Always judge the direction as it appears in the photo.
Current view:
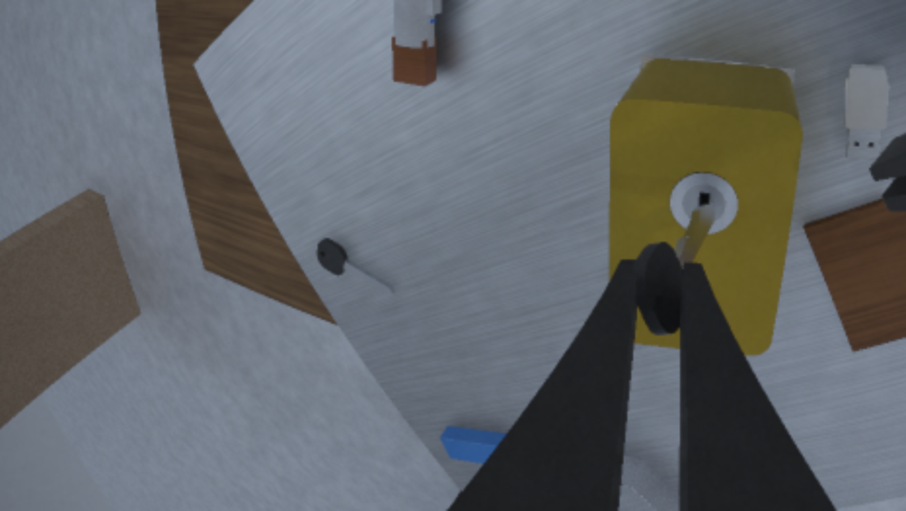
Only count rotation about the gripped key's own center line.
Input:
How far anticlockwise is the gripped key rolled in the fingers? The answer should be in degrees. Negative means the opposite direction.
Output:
+24
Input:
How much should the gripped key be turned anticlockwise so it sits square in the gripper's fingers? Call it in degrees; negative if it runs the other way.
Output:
-24
